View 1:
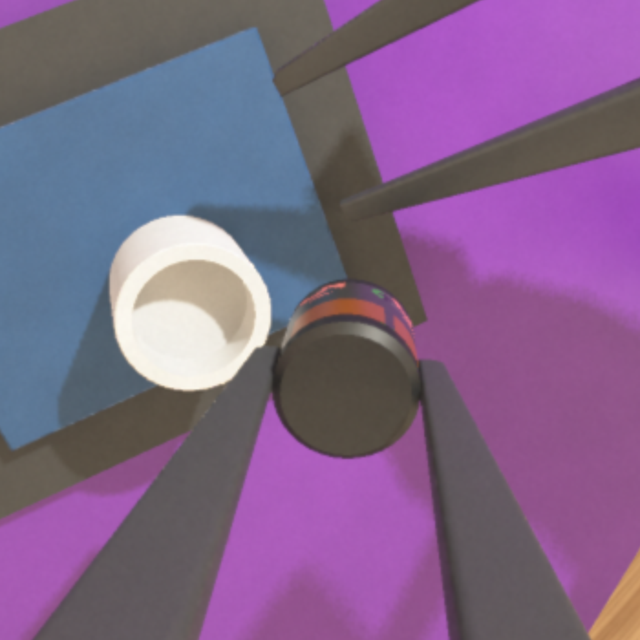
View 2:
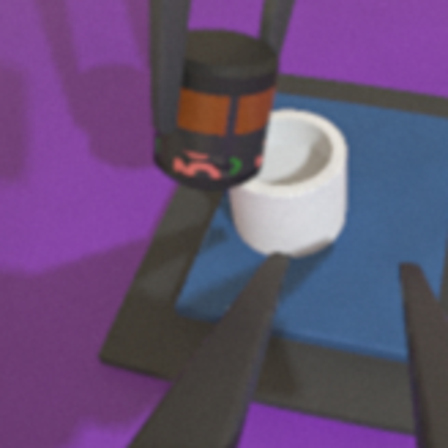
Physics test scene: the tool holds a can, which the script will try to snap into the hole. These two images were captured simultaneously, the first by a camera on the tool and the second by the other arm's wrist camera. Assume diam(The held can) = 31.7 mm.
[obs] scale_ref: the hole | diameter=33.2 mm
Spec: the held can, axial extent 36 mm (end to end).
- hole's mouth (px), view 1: [194, 319]
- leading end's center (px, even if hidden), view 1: [350, 337]
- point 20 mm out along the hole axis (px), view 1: [205, 346]
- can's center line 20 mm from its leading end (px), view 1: [348, 367]
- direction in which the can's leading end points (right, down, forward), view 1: [0.05, -0.32, 0.95]
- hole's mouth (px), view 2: [284, 150]
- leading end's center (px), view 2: [207, 164]
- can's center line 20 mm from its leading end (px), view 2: [214, 101]
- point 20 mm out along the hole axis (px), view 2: [280, 105]
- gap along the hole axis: 24 mm
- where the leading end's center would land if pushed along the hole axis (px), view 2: [218, 218]
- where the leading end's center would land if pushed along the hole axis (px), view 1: [323, 306]
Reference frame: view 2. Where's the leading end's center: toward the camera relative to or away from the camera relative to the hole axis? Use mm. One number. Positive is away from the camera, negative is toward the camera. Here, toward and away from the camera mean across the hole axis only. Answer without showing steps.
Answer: -26
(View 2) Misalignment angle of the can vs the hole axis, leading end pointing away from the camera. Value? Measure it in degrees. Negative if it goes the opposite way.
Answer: -14
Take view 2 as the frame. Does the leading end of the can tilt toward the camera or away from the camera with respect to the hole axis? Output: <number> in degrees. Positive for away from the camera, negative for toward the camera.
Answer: -14
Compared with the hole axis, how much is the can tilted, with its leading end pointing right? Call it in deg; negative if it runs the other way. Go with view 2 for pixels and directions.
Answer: -14
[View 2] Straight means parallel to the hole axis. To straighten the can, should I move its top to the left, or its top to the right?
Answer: Top to the left
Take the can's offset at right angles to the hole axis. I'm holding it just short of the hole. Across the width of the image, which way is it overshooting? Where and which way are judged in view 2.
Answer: To the left.
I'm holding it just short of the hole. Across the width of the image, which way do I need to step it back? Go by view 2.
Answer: To the right.
